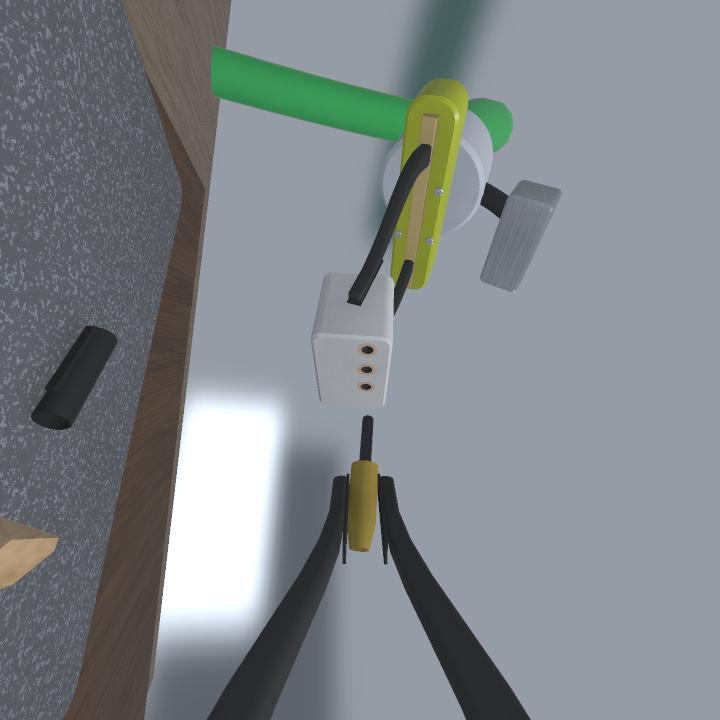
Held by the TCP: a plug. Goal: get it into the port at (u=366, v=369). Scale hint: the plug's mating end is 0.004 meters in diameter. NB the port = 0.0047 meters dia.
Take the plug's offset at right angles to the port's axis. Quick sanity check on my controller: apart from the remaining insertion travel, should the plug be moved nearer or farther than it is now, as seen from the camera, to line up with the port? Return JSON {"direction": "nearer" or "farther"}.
{"direction": "farther"}
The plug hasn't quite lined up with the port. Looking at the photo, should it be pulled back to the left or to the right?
It should be pulled back to the left.
